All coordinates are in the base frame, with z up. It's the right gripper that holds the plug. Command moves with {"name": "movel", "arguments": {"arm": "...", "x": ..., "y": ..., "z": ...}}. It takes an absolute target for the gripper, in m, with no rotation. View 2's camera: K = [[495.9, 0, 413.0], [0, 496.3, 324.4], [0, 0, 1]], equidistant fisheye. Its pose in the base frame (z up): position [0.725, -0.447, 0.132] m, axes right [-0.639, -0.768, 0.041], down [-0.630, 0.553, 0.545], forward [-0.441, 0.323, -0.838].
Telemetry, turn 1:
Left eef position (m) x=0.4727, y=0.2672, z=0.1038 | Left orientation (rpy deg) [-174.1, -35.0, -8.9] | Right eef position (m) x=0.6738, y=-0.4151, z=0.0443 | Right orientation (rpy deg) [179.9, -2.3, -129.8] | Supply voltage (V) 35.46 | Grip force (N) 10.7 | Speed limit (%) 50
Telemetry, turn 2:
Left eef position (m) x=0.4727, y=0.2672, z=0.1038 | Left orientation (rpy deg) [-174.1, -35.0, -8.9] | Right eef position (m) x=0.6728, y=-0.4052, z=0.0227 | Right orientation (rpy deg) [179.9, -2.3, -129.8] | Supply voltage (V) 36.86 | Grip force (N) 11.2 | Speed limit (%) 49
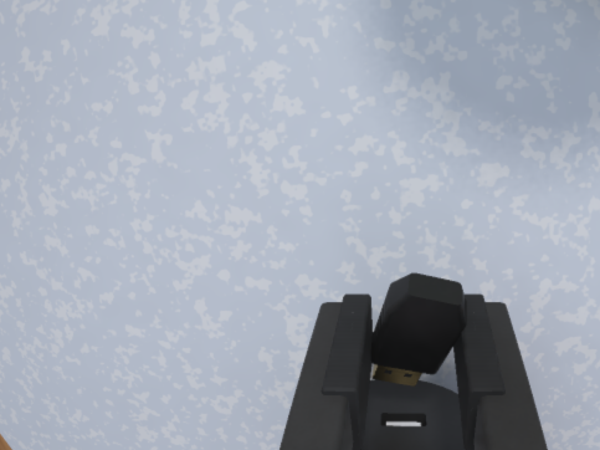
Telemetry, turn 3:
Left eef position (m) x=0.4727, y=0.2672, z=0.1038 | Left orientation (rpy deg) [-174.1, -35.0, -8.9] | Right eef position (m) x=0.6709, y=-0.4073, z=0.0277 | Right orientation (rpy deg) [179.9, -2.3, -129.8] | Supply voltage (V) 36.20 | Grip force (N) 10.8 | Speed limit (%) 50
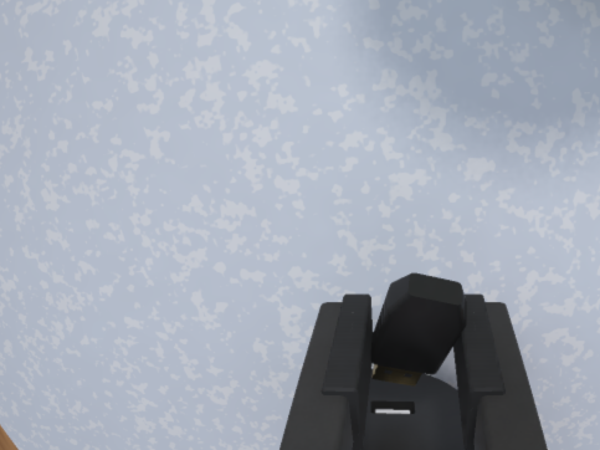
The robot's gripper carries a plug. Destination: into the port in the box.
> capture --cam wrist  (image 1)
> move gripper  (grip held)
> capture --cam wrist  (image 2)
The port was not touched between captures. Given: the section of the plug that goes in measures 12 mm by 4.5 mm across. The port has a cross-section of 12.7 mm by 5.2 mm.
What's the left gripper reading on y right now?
0.2672

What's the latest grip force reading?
10.8 N
